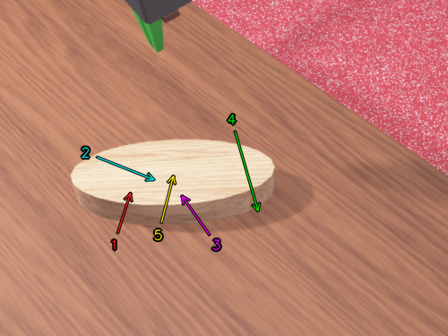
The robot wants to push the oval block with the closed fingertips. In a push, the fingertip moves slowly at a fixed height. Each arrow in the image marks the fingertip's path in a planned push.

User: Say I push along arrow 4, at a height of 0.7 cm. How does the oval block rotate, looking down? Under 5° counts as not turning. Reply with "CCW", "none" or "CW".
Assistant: CW

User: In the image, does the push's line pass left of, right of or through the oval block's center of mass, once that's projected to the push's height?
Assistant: Right of it

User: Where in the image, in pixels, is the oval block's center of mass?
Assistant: (173, 181)

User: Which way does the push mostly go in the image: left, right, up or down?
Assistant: down

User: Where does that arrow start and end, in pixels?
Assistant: From (235, 131) to (258, 210)
